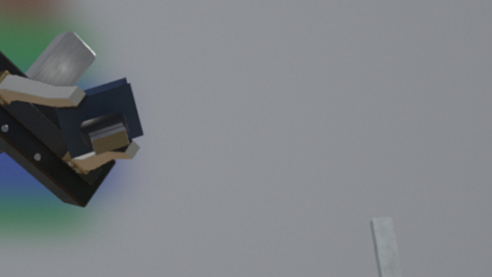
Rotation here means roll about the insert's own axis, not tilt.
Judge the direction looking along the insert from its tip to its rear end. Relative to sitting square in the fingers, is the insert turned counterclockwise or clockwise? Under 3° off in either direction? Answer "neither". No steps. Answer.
clockwise
